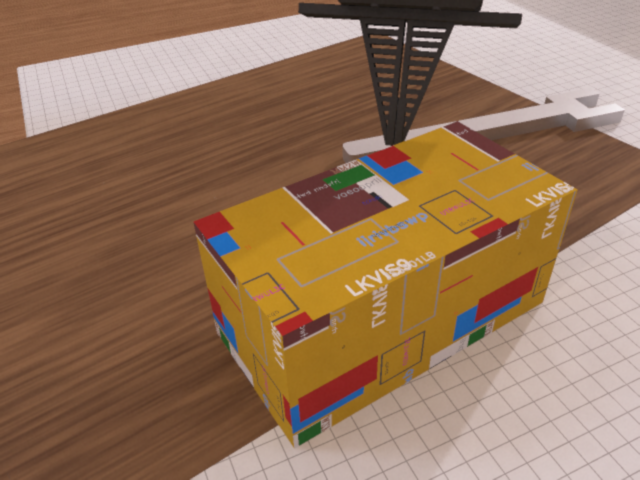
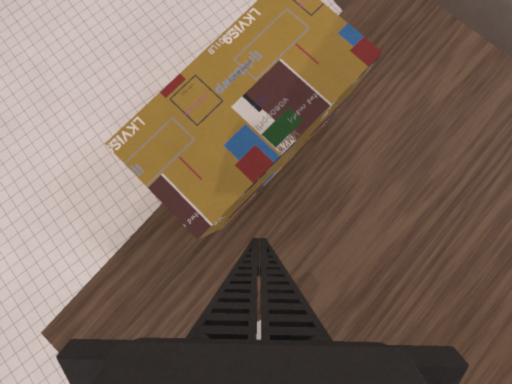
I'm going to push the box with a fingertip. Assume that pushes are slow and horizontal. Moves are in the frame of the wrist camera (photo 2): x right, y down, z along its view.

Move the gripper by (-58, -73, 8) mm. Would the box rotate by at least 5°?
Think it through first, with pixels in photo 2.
The push goes from (259, 242) to (179, 139).
In photo 2, it goes mostly up.
The center of mass is at (248, 124). Projected to the push's height, it's at (247, 115).
The push's line passes left of the center of mass.
Pushing up, left of the center of mass, turns it clockwise.
Answer: Yes.

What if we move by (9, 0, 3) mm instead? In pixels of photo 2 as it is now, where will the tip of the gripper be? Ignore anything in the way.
(271, 240)

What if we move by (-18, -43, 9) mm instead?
(235, 180)
